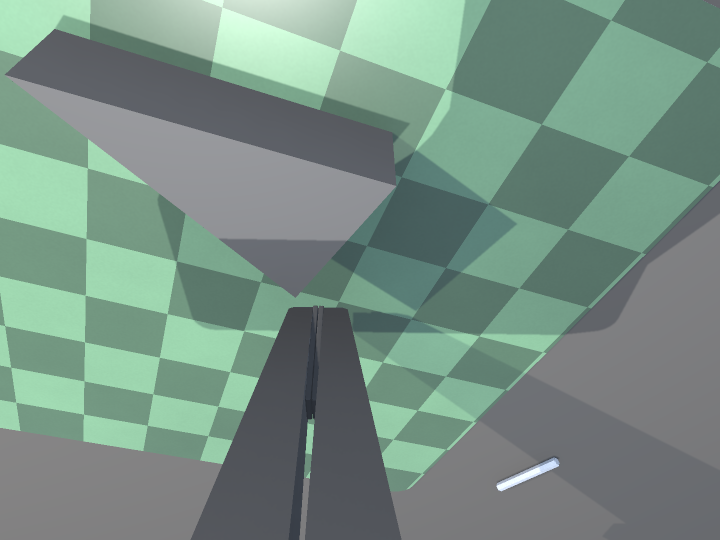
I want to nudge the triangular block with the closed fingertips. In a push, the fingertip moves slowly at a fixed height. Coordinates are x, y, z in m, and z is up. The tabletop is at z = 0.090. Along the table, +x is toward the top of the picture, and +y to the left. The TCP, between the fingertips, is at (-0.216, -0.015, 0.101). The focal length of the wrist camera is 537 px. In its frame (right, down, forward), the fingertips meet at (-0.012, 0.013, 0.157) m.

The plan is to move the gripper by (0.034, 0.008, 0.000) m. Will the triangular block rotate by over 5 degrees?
No.

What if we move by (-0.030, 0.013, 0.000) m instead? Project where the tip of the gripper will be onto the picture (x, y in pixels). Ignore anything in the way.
(283, 374)
